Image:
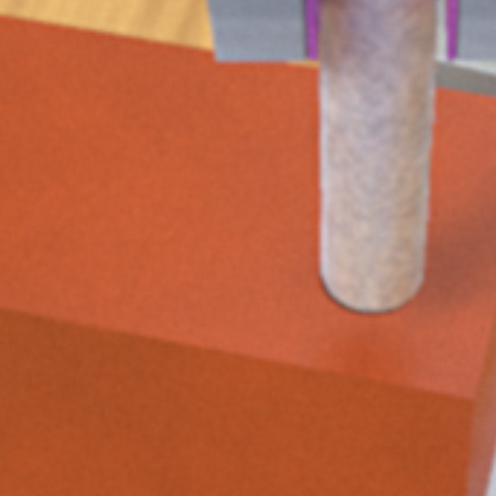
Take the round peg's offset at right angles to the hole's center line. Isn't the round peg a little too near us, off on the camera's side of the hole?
Yes

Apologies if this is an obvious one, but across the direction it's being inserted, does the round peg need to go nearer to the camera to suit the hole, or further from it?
further

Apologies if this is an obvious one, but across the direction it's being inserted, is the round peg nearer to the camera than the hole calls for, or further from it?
nearer

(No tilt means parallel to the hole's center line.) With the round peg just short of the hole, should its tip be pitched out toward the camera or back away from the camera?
Out toward the camera

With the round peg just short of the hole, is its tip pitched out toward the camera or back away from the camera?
Back away from the camera

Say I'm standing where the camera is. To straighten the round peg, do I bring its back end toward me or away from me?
Away
